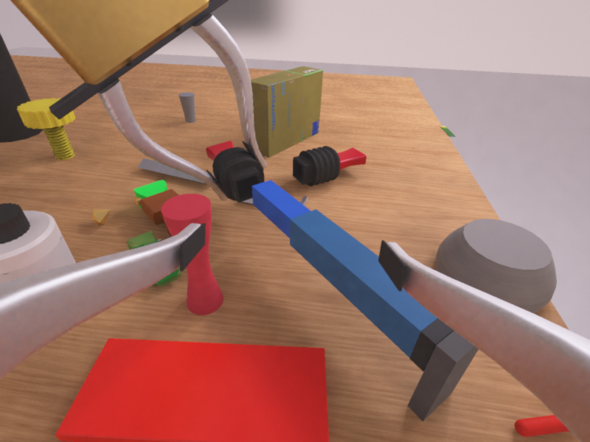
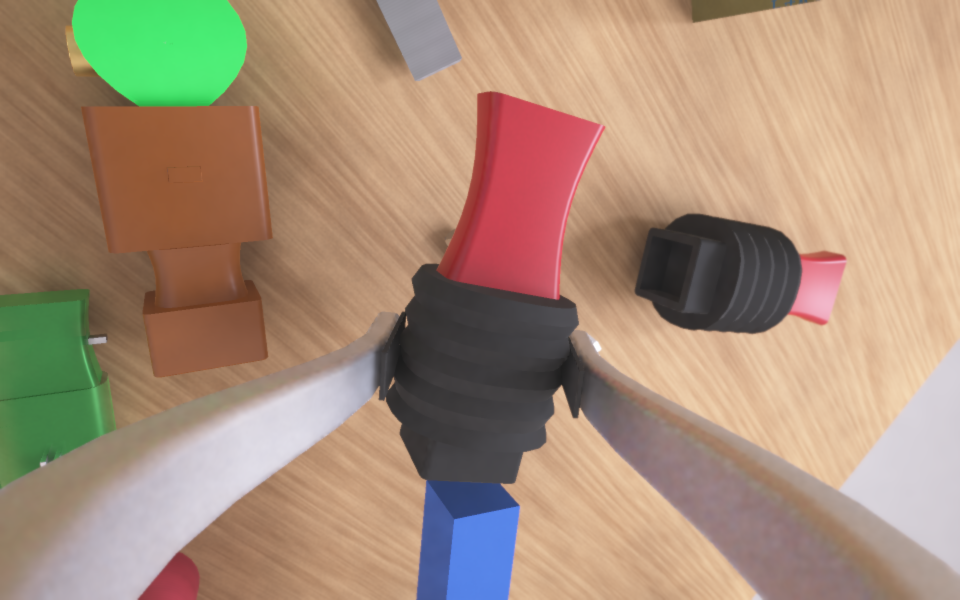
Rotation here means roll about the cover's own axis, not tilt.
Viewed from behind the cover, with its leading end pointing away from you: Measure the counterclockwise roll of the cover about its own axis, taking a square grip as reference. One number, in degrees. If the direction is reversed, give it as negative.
20
